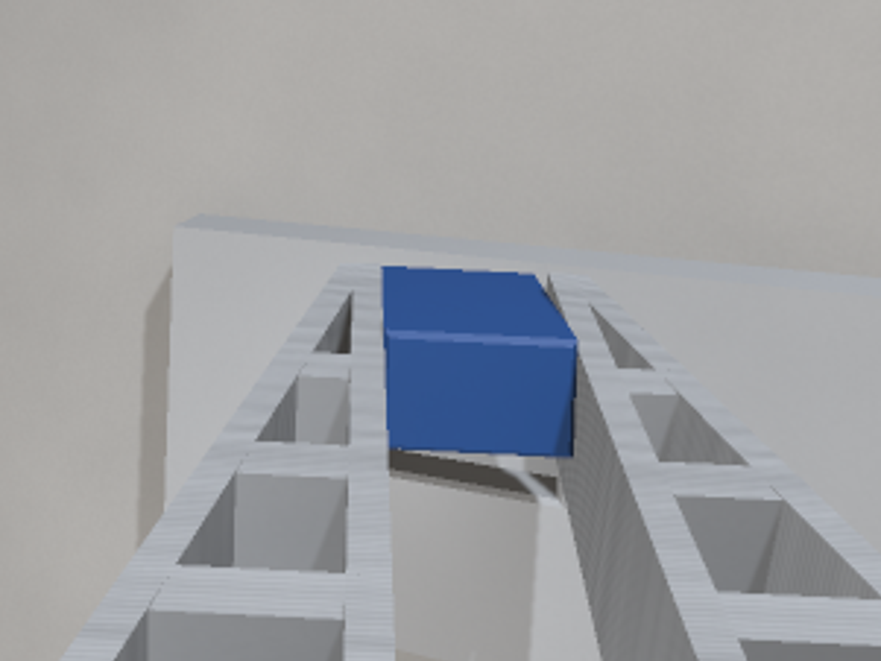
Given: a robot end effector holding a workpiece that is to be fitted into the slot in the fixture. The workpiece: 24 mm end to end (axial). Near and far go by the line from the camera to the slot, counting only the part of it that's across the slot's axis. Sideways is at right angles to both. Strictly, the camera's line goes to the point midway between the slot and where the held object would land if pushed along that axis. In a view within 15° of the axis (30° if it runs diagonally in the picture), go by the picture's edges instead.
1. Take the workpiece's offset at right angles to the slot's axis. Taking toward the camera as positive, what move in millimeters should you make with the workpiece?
-14.3 mm
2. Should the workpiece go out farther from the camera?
Yes
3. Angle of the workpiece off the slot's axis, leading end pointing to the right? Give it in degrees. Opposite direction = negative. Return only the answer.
-16.4
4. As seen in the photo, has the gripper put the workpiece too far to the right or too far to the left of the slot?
It has put it too far to the left.
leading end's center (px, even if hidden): (453, 315)
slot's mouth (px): (470, 429)
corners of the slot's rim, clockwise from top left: (388, 361), (557, 384), (557, 502), (387, 471)
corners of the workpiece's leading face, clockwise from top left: (382, 269), (527, 276), (524, 361), (377, 353)
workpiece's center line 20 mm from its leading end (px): (474, 381)
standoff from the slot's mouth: 5.2 mm
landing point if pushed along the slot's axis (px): (460, 302)
